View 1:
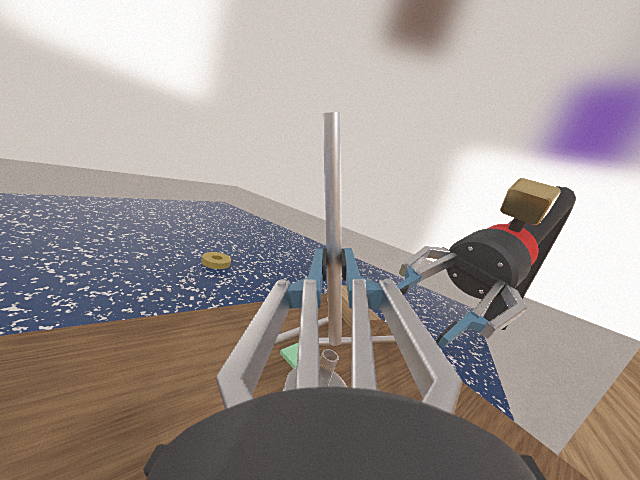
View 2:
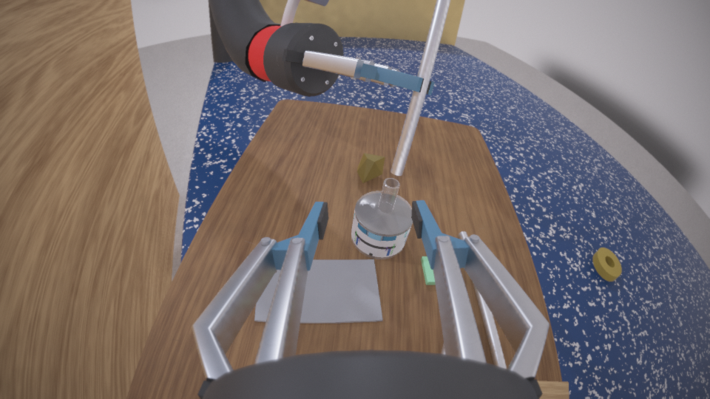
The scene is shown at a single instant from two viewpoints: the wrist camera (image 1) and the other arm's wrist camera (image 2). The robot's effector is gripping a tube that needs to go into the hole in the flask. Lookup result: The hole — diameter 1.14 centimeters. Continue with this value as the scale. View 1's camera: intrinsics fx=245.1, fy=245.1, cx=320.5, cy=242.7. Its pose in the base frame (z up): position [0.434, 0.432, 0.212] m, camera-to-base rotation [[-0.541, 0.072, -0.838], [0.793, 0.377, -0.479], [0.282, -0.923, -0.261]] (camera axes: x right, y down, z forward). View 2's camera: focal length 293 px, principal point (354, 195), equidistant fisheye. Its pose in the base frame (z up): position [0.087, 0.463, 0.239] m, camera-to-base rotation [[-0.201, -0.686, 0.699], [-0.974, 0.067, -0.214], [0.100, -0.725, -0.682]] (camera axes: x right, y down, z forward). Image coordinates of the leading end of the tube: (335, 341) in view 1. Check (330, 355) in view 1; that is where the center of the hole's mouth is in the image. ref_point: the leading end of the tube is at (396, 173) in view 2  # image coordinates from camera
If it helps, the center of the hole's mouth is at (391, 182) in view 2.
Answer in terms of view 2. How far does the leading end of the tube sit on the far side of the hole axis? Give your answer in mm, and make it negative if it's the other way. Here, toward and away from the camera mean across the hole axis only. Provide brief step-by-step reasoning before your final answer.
View 2: tip at (396, 173), hole at (391, 182)
View 1: tip at (335, 341), hole at (330, 355)
Let g be the gap along the axis, d the offset away from view 2's camera, and s the offset to the right in view 2
s ≈ 1.7 mm
In view 2 it looks 8.9 mm out along the axis: 0.77 g + 0.63 d = 8.9
In view 1 it looks 11.3 mm out along the axis: 0.79 g - 0.43 d + 0.43 s = 11.3
Solving: g = 12.7 mm, d = -1.3 mm
Final answer: -1.3
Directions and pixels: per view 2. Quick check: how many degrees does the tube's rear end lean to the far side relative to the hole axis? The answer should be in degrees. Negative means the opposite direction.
+19
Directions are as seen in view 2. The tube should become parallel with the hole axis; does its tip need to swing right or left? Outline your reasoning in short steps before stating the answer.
Tip at (396, 173)
50 mm back along its center line: (412, 116)
If it were straight, that would be at (408, 121)
The difference has a component of 3.1 px right
At about 1.29 px/mm, that's 3.1 / 1.29 = 2.4 mm
Its rear end leans asin(2.4 / 50) = 3° that way, so its tip points left
Final answer: right
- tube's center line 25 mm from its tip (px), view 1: (334, 316)
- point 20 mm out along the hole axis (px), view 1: (337, 335)
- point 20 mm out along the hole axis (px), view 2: (396, 164)
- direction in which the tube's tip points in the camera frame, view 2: [-0.22, 0.88, 0.41]
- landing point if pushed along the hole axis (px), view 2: (393, 184)
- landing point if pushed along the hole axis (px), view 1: (330, 353)
